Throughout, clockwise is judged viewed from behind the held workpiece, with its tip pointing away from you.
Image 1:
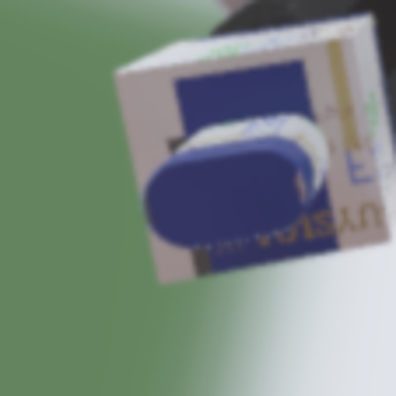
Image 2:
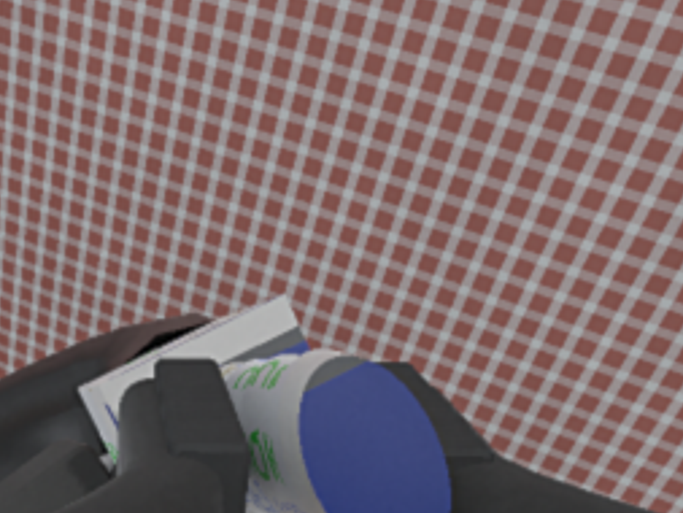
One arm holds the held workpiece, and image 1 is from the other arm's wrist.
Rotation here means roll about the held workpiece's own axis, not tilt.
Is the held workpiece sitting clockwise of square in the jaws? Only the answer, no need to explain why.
no
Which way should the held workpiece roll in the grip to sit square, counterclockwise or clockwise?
clockwise
